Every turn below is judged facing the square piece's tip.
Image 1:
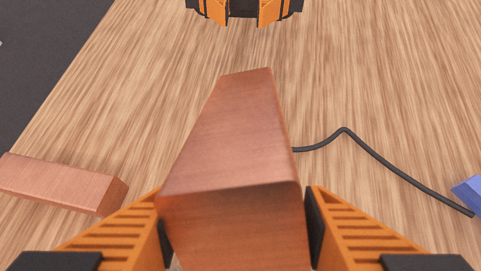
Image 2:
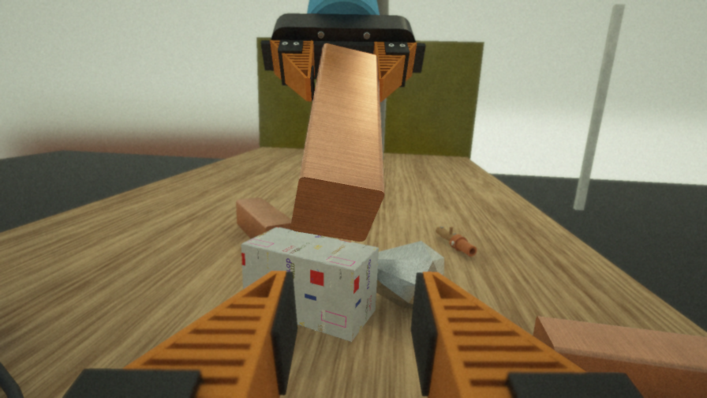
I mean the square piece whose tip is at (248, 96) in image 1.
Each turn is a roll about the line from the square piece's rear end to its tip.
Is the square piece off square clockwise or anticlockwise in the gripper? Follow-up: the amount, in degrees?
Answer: Clockwise, 12°
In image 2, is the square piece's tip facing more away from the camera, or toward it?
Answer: Toward
